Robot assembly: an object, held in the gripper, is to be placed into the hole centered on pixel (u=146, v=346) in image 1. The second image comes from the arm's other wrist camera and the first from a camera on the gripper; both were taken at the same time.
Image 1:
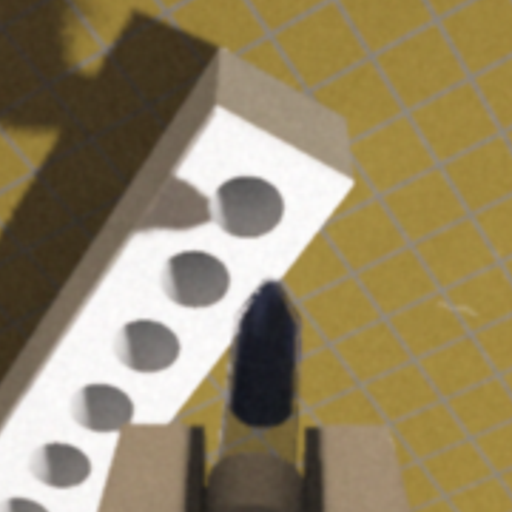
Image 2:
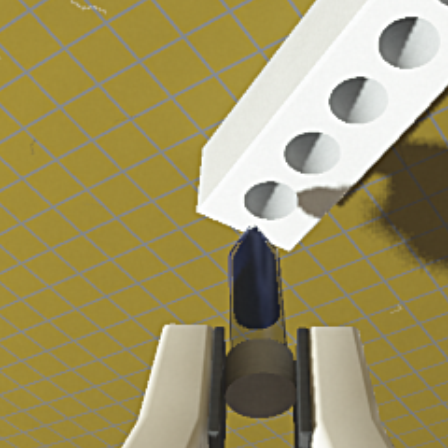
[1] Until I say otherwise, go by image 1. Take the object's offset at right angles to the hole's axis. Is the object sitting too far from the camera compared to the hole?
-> No

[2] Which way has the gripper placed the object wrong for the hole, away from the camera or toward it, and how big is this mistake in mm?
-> Toward the camera, 23.4 mm.

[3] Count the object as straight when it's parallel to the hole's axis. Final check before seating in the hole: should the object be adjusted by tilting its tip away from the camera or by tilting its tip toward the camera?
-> It should be adjusted by tilting its tip 8° away from the camera.

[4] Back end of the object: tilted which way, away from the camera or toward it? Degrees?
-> Away from the camera, 8°

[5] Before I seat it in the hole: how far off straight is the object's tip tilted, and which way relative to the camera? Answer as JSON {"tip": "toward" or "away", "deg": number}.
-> {"tip": "toward", "deg": 8}

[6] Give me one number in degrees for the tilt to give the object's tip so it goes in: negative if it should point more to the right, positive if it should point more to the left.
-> +2°

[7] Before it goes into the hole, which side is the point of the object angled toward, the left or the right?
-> It's angled toward the right.

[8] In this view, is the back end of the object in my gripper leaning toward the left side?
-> Yes

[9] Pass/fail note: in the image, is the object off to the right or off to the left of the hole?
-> Off to the right

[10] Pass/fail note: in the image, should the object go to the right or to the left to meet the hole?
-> To the left

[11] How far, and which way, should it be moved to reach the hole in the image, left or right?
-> 17.7 mm left
